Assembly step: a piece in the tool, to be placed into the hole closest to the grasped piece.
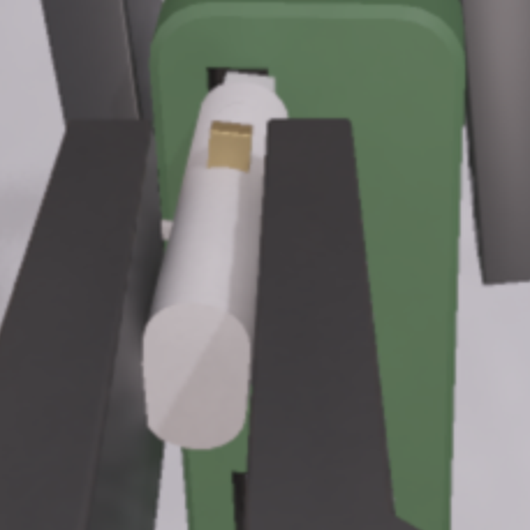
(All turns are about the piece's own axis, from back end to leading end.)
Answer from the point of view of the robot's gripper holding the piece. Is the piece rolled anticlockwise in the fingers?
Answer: no
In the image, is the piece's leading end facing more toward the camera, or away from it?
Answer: away
